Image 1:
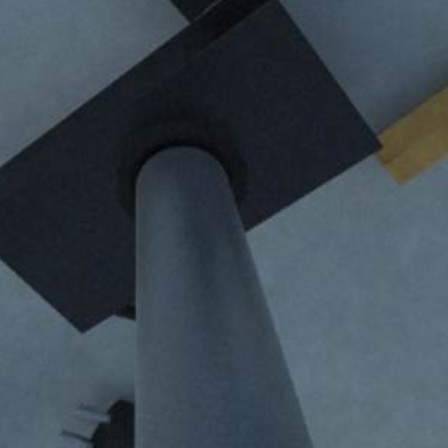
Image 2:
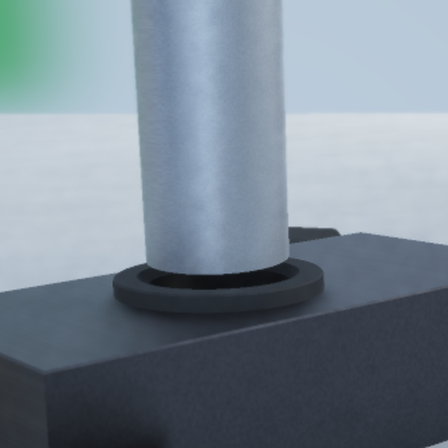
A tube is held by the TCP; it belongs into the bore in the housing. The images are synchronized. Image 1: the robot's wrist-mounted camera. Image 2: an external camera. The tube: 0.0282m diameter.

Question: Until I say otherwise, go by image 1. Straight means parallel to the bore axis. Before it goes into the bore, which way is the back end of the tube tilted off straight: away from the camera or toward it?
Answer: The back end is tilted 3° toward the camera.
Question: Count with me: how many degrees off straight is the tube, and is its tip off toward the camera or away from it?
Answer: 3 degrees, away from the camera.
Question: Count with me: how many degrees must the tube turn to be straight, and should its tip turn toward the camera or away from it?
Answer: 3 degrees, toward the camera.
